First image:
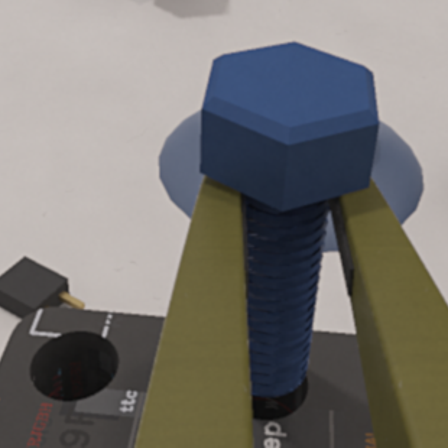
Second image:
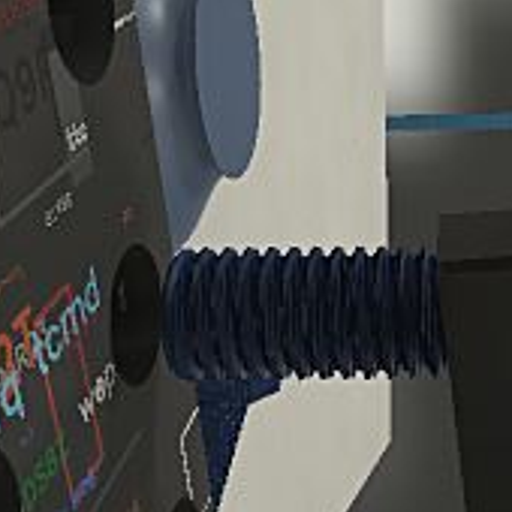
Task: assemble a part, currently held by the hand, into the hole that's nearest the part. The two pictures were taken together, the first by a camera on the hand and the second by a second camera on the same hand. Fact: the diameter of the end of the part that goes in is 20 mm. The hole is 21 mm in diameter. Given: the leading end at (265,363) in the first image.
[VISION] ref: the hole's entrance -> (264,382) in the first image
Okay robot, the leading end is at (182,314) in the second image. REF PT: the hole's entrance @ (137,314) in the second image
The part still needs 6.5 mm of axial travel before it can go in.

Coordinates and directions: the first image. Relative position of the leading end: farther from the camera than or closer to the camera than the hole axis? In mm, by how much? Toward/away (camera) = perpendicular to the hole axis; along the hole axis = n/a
0.0 mm
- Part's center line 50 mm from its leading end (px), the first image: (281,194)
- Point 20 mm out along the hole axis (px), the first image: (269,322)
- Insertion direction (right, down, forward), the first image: [-0.05, 0.85, 0.52]
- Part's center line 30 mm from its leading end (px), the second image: (386,312)
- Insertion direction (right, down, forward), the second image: [-1.00, 0.01, 0.02]
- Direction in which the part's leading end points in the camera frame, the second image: [-1.00, 0.01, 0.02]
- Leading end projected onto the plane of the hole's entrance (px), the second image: (137,314)
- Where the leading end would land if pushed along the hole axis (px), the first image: (264,382)
